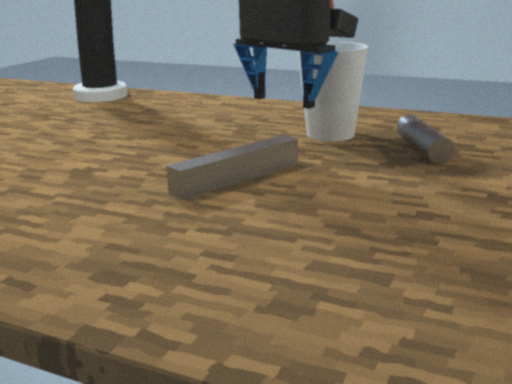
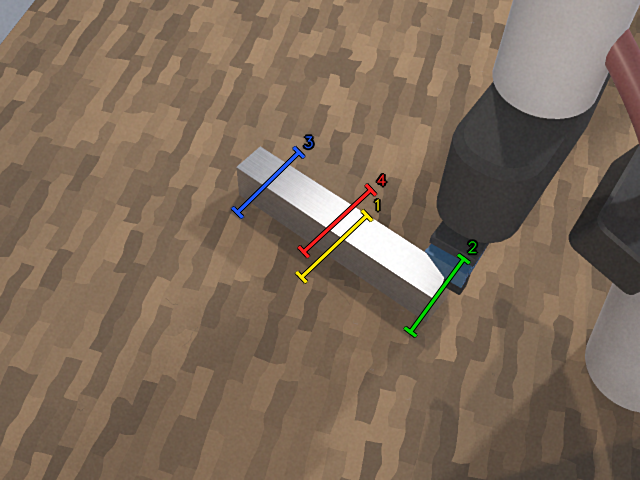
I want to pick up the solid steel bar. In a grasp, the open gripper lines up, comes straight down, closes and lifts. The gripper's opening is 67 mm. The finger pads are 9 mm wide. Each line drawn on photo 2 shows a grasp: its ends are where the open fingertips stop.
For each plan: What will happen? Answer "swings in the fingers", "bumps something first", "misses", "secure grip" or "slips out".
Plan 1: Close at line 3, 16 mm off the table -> swings in the fingers
